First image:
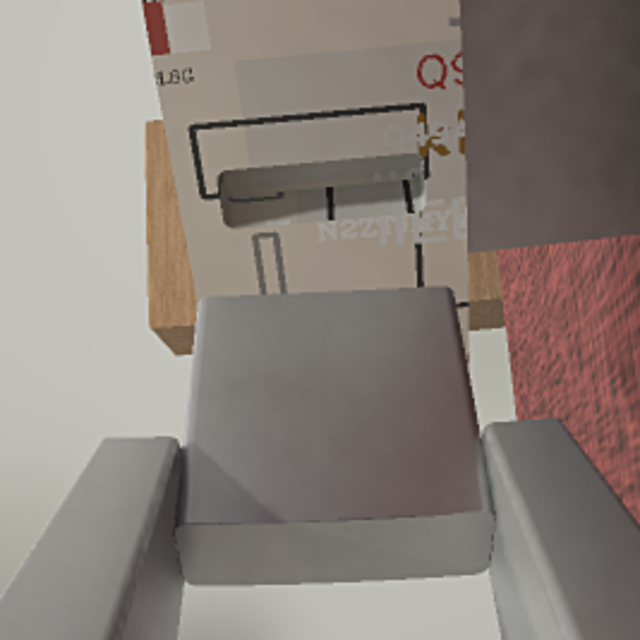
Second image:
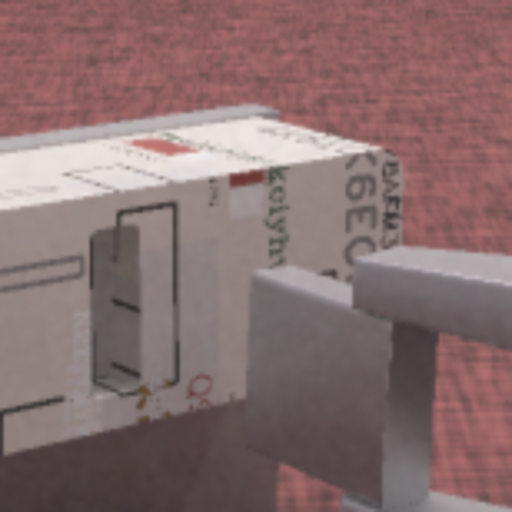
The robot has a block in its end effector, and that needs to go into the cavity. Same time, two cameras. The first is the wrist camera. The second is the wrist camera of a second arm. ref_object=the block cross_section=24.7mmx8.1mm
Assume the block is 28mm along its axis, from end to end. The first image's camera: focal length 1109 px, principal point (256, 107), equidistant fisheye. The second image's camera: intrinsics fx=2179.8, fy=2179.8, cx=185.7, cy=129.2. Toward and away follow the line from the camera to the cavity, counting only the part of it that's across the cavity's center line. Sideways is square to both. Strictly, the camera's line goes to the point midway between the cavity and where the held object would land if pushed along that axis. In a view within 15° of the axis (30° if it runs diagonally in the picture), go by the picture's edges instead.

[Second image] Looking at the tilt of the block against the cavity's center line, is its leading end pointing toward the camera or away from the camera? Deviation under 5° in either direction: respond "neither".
neither
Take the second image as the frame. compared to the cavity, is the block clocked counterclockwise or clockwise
clockwise
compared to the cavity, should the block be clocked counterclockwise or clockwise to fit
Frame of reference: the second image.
counterclockwise
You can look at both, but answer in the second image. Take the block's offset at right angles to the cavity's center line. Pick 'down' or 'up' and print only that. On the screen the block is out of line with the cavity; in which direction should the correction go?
down
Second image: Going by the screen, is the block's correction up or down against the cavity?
The correction is down on the screen.
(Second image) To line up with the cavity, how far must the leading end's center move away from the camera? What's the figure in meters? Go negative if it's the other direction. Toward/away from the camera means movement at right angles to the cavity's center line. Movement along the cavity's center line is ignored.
-0.004
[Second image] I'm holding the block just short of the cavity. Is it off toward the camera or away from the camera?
It's off away from the camera.
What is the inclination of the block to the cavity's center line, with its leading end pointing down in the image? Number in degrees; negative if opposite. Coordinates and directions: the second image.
0.0
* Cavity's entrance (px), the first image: (322, 192)
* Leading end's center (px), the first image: (326, 323)
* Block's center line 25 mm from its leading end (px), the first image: (334, 519)
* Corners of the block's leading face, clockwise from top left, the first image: (196, 296), (454, 284), (451, 348), (204, 359)
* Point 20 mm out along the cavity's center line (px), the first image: (326, 292)
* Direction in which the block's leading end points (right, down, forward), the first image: [0.02, -0.48, 0.88]
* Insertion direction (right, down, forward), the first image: [0.02, -0.48, 0.88]
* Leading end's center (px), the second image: (270, 356)
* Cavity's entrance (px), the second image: (116, 311)
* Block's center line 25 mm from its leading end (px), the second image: (392, 404)
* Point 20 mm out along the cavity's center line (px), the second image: (197, 343)
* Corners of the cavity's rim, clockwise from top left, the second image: (89, 231), (140, 222), (141, 389), (92, 400)
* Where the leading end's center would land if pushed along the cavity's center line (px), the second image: (141, 307)
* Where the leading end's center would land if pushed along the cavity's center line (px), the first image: (319, 160)
